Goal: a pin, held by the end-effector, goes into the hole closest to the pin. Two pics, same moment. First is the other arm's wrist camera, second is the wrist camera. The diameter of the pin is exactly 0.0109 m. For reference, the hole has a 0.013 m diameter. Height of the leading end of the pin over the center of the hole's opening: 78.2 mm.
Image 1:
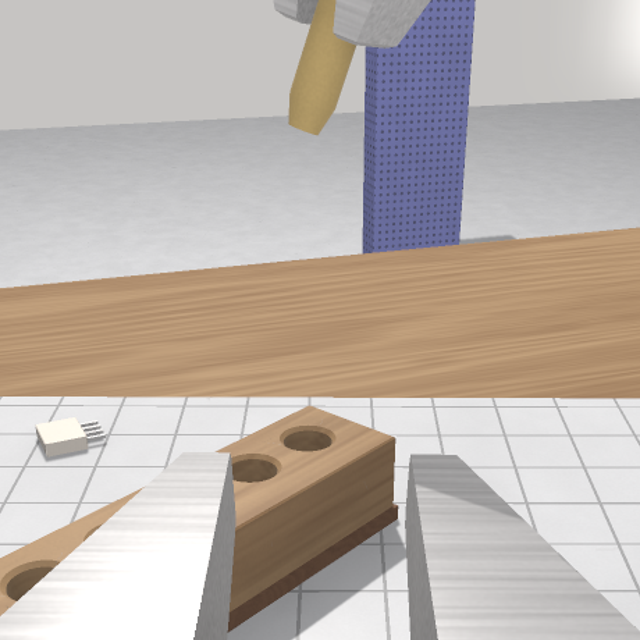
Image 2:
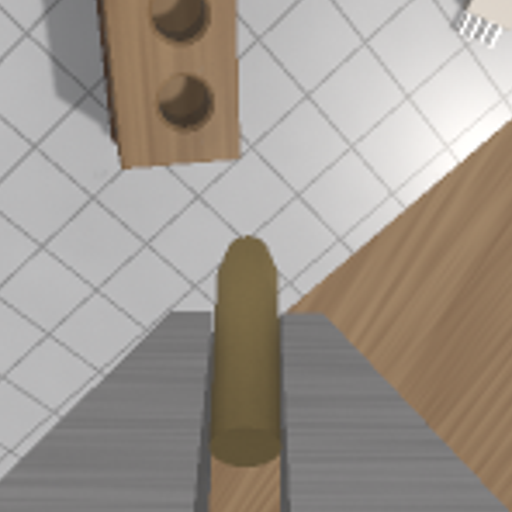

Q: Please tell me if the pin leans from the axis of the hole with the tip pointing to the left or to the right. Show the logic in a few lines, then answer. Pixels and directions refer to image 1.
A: Tip at (303, 129)
10 mm back along its center line: (317, 84)
If it were straight, that would be at (302, 82)
The difference has a component of 15.1 px to the right
At about 4.47 px/mm, that's 15.1 / 4.47 = 3.4 mm
Its tail end leans asin(3.4 / 10) = 20° that way, so its tip points to the left
Final answer: Left

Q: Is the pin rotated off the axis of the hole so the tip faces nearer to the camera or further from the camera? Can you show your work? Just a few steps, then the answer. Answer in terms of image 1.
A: If it were straight, the pin would be seen about 80° from end-on
It's seen about 85° from end-on
Its tail end leans 85 - 80 = 5° further from the camera, so its tip points nearer to the camera
Final answer: Nearer
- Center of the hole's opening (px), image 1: (307, 438)
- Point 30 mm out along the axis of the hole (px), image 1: (306, 332)
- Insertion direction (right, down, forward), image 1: [-0.01, 0.86, 0.52]
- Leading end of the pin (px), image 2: (248, 250)
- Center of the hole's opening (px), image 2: (185, 103)
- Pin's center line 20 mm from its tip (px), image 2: (246, 335)
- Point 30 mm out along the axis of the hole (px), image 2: (202, 146)
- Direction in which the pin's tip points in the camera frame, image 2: [-0.01, -0.78, 0.63]
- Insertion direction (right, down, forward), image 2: [-0.21, -0.55, 0.81]
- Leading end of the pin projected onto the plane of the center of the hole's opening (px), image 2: (190, 108)
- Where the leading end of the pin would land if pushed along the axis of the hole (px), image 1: (307, 434)

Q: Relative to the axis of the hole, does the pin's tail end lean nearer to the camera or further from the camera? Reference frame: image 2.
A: Further
